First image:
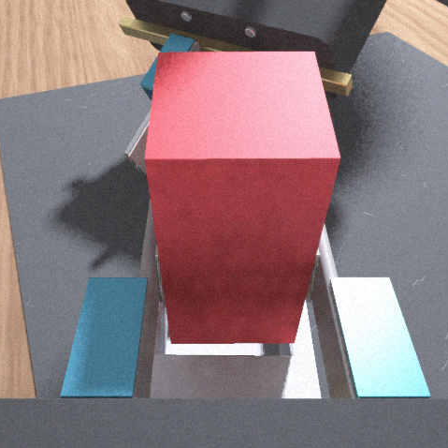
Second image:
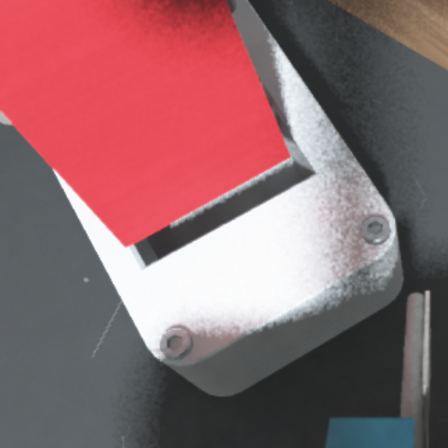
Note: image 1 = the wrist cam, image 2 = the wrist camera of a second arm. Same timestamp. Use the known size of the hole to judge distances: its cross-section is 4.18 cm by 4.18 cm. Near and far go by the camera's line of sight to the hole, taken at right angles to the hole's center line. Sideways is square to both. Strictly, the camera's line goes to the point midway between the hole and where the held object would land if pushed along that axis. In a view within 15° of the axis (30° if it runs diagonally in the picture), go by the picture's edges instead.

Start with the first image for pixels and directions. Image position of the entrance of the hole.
[223, 300]

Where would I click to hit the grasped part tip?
[231, 290]

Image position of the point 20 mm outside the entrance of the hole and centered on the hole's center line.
[224, 259]

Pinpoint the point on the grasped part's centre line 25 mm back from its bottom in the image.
[232, 245]

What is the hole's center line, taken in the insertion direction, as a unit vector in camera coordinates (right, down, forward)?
[0.00, 0.76, 0.66]

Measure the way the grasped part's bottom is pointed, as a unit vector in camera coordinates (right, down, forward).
[0.01, 0.66, 0.75]

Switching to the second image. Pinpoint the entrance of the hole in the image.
[188, 145]

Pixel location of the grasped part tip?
[172, 141]

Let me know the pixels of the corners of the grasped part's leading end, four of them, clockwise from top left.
[60, 126], [214, 48], [291, 157], [125, 248]

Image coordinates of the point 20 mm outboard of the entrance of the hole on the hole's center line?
[155, 91]

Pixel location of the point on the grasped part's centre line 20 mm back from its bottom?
[130, 75]

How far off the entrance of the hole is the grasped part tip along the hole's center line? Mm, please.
4.4 mm

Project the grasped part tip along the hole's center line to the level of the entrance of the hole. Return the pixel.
[179, 152]

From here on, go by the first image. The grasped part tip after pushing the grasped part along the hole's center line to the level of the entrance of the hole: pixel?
[230, 299]

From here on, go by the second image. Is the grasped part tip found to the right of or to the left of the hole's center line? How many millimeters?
2.4 mm left

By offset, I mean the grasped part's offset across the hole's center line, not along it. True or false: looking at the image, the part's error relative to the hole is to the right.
False

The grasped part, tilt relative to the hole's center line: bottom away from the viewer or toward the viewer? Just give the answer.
toward
